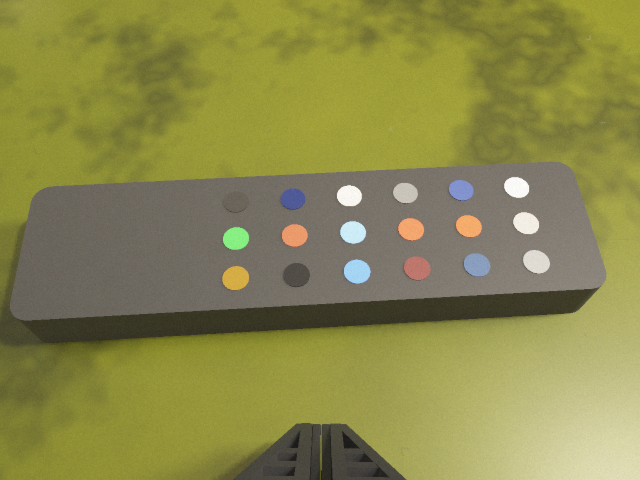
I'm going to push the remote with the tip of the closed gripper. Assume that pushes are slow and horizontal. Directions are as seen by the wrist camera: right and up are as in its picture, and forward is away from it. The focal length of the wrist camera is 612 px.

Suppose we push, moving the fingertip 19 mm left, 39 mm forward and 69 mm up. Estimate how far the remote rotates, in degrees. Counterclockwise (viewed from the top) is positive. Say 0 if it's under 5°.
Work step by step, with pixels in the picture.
The push goes from (321, 450) to (257, 174).
In the picture, it goes mostly up.
The center of mass is at (309, 249). Projected to the push's height, it's at (309, 243).
The push's line passes left of the center of mass.
Pushing up, left of the center of mass, turns it clockwise.
Answer: -30
